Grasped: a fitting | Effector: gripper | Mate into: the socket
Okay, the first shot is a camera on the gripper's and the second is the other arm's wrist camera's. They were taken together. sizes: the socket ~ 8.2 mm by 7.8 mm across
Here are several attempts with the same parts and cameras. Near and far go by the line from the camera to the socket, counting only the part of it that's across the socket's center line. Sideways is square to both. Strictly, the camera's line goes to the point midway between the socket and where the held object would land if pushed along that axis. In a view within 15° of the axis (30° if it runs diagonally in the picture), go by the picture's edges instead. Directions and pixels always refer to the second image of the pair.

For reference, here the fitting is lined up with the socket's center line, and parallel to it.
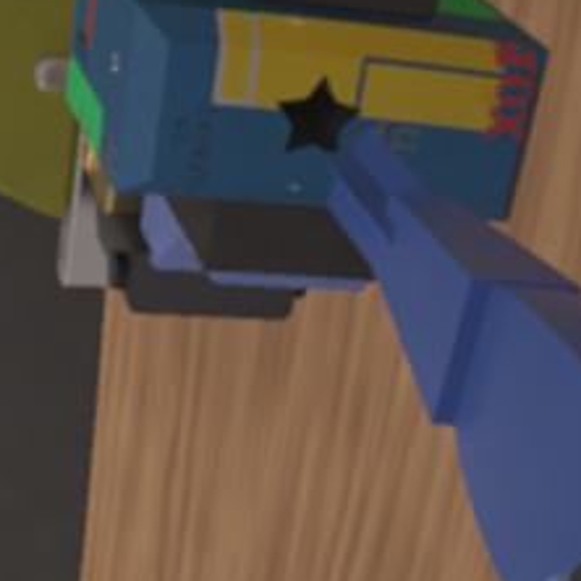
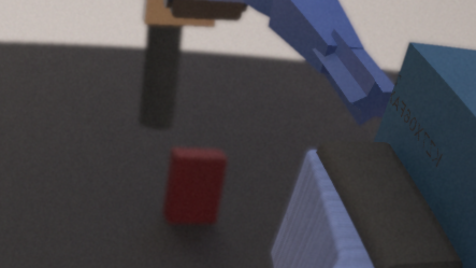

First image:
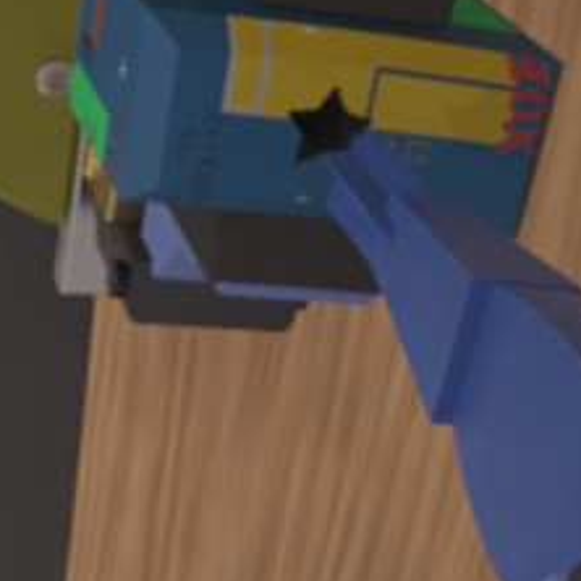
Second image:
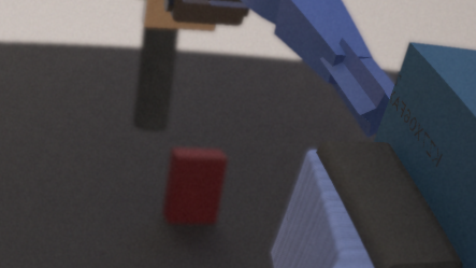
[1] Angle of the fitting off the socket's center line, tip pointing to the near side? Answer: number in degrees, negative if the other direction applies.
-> 0

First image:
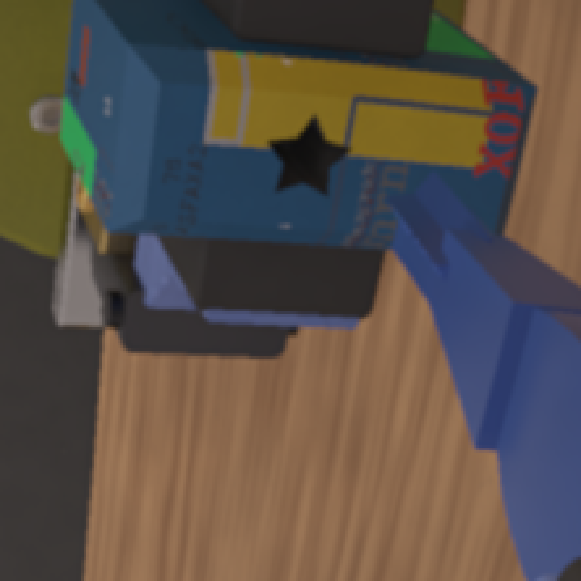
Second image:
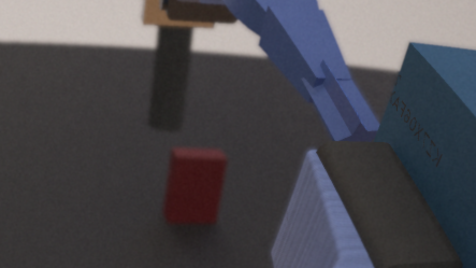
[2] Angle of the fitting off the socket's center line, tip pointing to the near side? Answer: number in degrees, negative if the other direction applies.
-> -4
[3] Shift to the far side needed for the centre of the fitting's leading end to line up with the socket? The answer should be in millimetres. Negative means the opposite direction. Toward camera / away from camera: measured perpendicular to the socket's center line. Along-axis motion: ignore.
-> -4.4

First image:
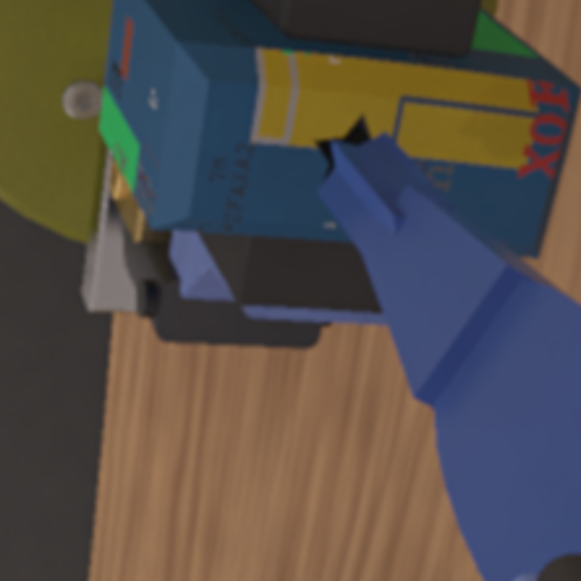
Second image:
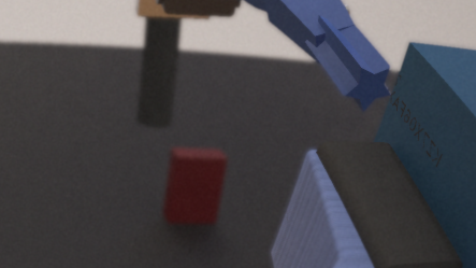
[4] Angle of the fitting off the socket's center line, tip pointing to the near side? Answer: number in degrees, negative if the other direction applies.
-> 0
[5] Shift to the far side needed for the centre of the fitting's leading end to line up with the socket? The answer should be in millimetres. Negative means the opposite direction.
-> 4.3

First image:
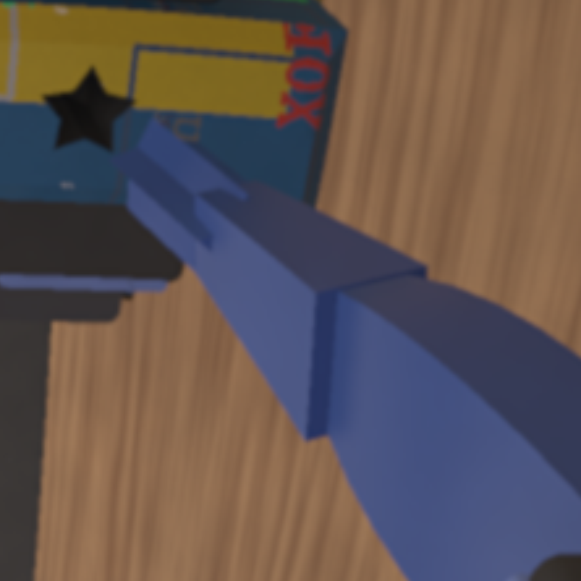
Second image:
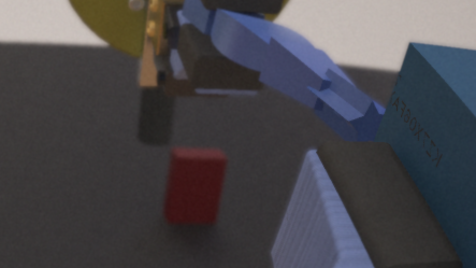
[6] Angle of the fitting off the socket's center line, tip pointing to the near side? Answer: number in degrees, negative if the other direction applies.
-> 10
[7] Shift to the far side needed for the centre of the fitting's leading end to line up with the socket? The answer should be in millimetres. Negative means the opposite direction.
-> -2.1

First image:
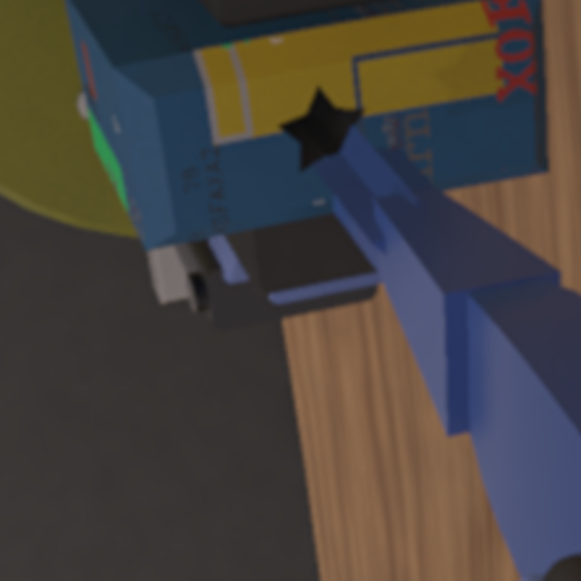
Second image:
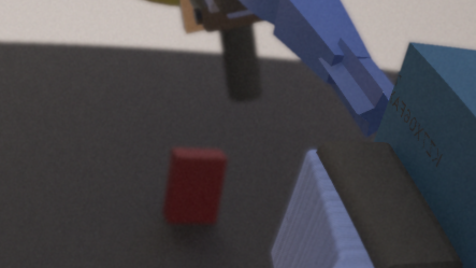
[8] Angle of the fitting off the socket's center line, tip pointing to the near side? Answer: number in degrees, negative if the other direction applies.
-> 0
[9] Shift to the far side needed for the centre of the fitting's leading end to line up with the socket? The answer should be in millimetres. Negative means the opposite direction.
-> 0.1
